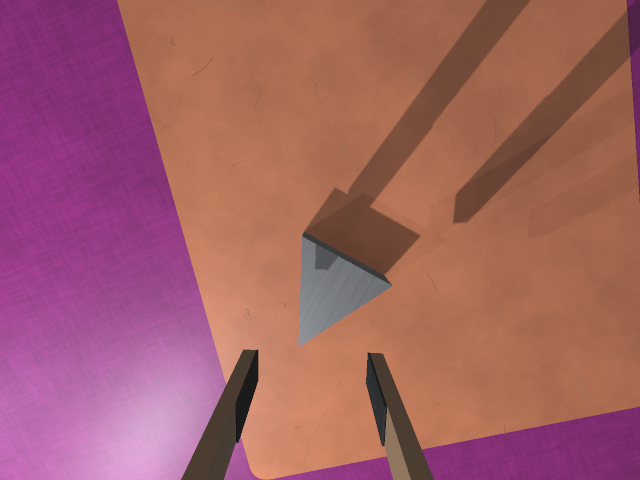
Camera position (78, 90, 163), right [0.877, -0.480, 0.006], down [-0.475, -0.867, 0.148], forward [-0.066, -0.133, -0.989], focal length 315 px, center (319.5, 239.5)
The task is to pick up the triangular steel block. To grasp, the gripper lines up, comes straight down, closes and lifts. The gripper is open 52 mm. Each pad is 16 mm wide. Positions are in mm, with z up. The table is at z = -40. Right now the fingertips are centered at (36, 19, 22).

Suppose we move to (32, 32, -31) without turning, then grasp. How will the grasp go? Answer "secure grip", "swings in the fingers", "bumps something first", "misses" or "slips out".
bumps something first
